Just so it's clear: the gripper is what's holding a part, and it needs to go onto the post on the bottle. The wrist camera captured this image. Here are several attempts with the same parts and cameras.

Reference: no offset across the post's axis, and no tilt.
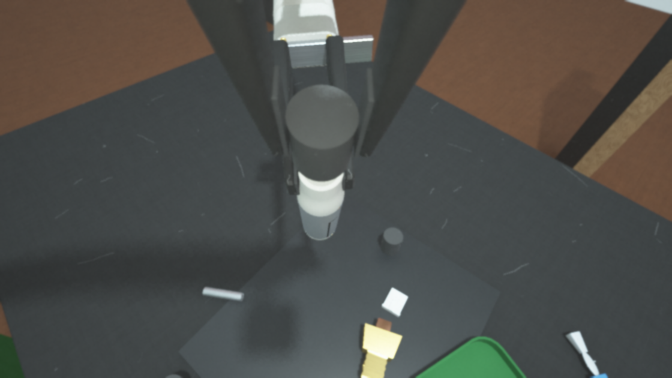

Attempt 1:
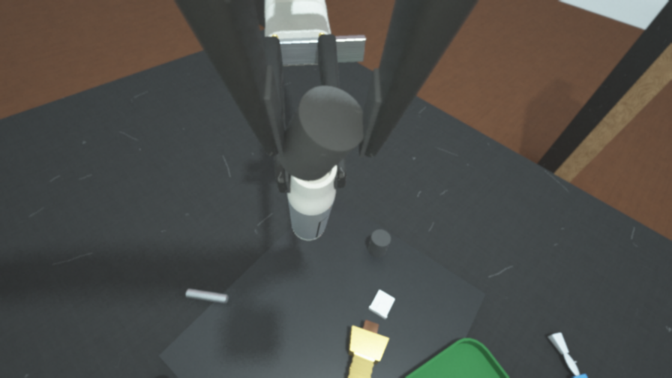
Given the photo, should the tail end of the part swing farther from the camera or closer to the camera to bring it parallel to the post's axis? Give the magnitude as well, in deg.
0 degrees
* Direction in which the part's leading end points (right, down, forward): [-0.39, 0.30, 0.87]

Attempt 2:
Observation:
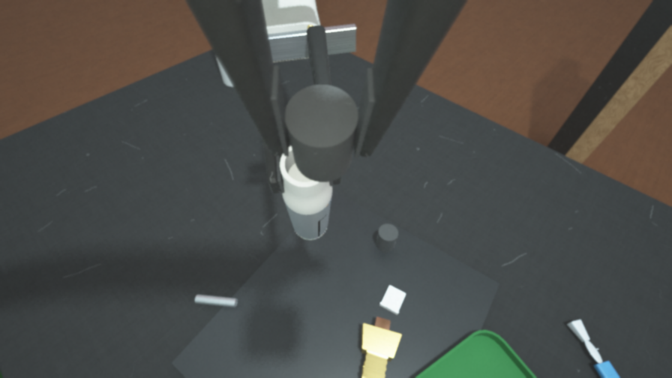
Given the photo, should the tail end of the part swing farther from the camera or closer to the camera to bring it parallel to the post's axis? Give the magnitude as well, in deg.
Closer, 1 degree
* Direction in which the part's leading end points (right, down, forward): [-0.02, 0.34, 0.94]

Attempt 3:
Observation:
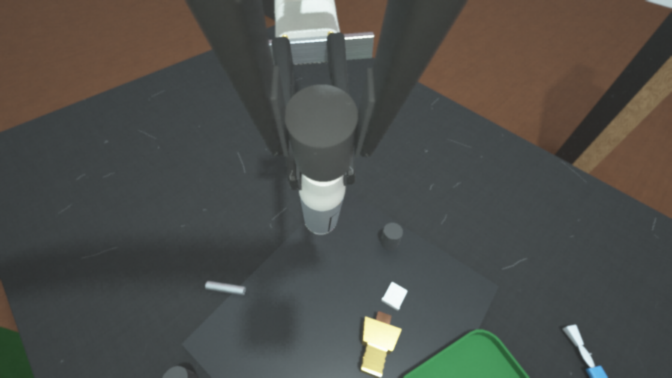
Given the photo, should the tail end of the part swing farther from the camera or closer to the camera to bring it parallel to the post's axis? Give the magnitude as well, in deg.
Closer, 2 degrees
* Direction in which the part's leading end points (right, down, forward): [-0.01, 0.34, 0.94]

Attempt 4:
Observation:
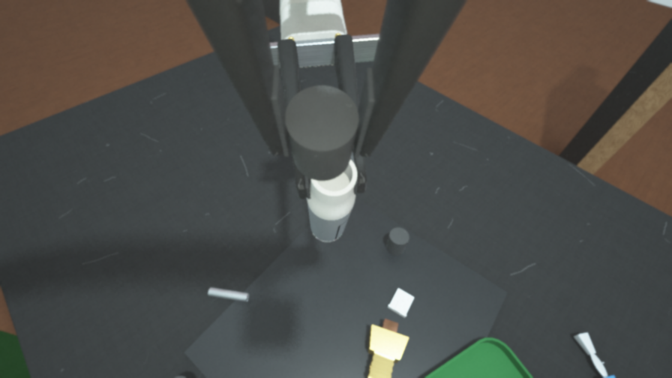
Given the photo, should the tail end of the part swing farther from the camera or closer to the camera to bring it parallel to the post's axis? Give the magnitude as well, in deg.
Farther, 2 degrees
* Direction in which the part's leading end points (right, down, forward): [-0.04, 0.29, 0.96]

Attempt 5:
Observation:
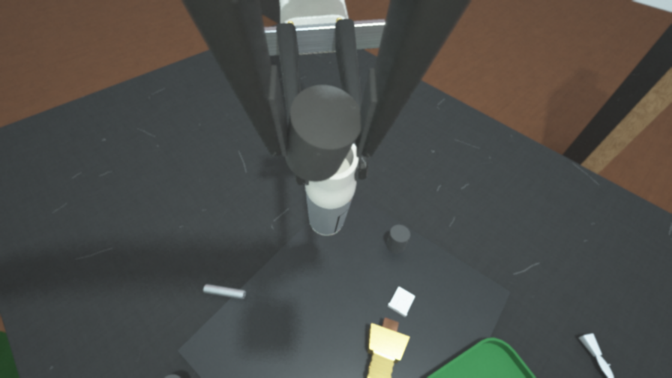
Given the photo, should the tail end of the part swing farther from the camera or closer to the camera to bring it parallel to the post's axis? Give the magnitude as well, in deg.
Closer, 1 degree
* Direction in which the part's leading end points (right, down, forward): [-0.20, 0.32, 0.92]

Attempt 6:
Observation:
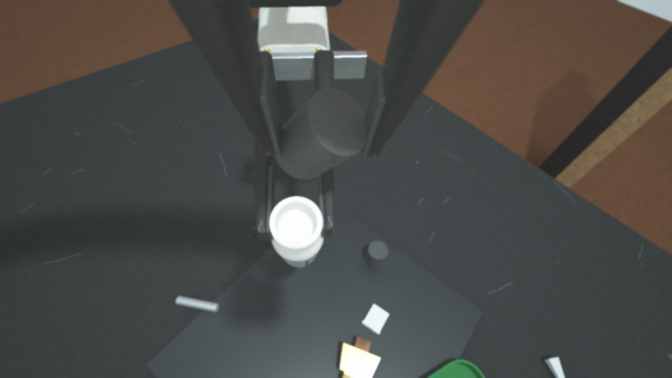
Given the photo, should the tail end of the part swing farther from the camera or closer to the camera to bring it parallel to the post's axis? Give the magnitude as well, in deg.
Farther, 2 degrees
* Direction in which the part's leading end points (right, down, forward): [-0.52, 0.23, 0.82]
